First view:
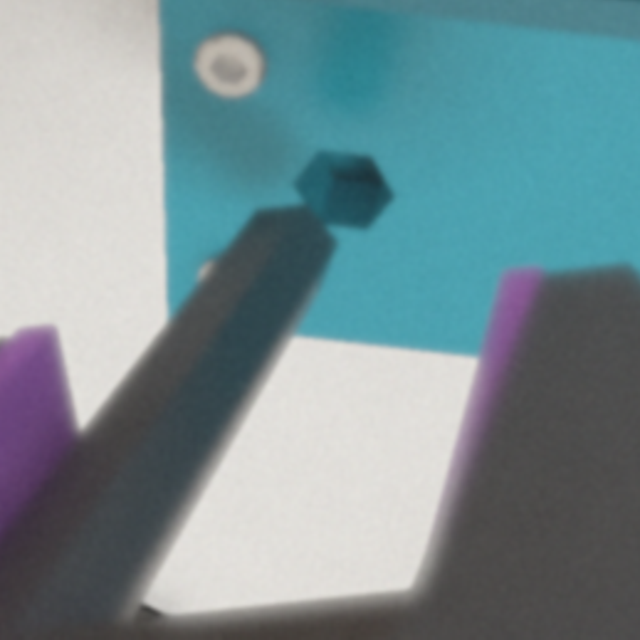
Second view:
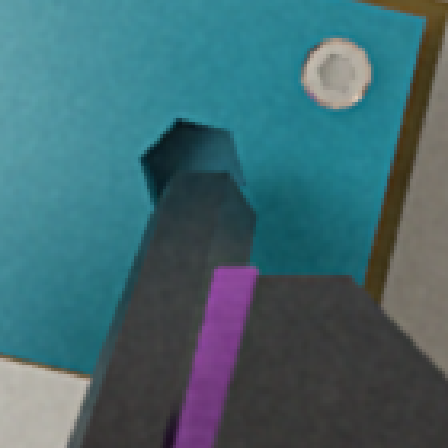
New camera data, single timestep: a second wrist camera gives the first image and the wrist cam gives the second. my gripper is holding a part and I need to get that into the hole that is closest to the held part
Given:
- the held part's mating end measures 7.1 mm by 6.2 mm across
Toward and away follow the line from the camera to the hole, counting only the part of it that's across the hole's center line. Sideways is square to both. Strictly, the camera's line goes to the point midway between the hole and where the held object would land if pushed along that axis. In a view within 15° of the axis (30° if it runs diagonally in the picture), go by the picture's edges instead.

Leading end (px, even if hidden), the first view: (290, 246)
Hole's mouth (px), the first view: (343, 190)
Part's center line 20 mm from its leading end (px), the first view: (213, 361)
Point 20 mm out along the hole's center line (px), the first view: (285, 358)
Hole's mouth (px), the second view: (192, 171)
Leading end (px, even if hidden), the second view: (203, 214)
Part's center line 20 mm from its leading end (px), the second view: (171, 336)
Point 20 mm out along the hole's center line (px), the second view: (177, 182)
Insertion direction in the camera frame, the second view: [-0.03, 0.06, 1.00]
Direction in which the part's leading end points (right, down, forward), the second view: [0.02, -0.21, 0.98]
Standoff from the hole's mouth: 11 mm
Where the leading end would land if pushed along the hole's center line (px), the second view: (209, 205)
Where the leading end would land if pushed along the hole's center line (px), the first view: (321, 164)

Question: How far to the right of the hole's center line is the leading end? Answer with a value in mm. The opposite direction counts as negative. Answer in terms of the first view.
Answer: -2

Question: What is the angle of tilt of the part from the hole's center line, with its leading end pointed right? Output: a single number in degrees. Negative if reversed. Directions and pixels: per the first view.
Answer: +4.9

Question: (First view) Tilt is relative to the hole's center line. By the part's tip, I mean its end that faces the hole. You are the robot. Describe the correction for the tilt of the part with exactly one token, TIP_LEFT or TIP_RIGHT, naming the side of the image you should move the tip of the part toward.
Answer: TIP_LEFT

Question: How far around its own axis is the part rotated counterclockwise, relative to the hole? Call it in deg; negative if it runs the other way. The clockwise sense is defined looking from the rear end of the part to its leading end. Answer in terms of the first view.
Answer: +14.6

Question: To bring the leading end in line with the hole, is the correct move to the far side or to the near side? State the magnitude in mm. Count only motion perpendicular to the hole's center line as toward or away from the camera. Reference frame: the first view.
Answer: 2 mm to the far side

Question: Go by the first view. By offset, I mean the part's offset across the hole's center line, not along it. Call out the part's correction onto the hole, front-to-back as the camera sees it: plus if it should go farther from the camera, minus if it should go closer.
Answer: +2 mm

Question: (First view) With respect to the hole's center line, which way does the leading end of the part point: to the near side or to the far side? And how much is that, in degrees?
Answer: 15.4° to the far side

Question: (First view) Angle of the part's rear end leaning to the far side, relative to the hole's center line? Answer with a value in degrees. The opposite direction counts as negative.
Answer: -15.4
